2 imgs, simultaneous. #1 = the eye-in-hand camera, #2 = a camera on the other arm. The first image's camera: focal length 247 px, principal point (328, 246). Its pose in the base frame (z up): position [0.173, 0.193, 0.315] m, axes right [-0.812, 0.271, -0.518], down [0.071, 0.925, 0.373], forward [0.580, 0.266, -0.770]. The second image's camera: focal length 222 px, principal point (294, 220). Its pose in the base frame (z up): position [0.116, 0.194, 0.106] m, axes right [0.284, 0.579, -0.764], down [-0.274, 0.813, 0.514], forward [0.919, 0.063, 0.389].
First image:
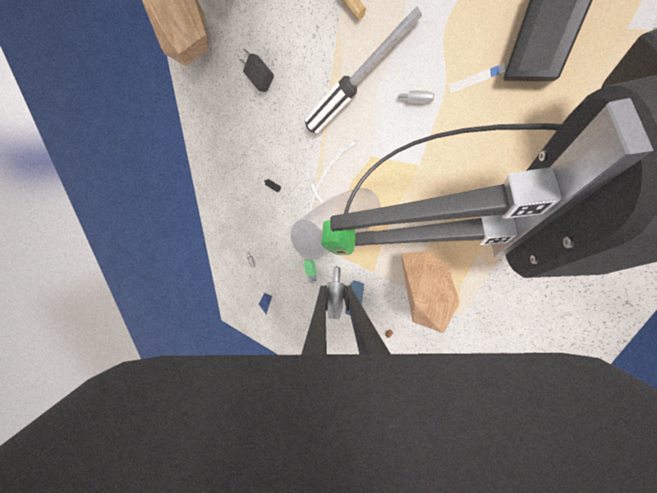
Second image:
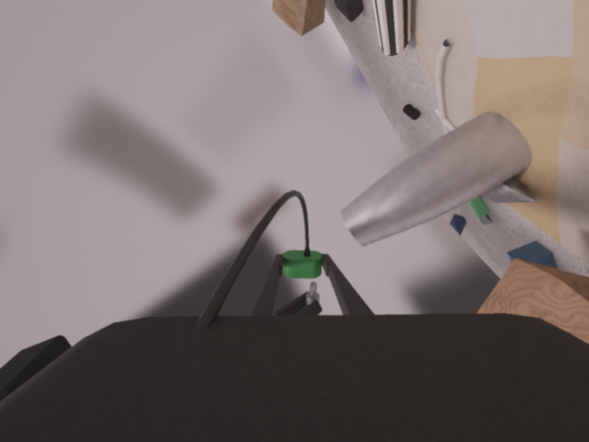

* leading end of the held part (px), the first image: (337, 266)
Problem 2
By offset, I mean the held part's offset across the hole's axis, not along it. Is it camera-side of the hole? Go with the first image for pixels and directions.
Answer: No.
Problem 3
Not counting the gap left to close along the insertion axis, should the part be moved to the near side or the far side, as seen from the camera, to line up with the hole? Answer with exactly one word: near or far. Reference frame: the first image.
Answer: near
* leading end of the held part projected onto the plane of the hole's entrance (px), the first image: (338, 253)
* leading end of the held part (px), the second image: (313, 282)
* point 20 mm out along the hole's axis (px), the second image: (306, 297)
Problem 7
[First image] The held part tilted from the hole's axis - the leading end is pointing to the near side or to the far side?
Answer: far side
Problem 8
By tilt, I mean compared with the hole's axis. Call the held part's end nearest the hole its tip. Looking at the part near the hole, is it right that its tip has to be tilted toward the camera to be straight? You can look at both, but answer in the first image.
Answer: Yes
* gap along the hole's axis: 9.1 mm
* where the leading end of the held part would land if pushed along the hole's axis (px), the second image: (313, 272)
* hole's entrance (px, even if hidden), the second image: (307, 274)
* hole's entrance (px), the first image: (341, 252)
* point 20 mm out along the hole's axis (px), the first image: (338, 282)
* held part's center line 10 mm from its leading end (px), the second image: (313, 294)
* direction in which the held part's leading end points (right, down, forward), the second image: [0.02, -0.97, -0.25]
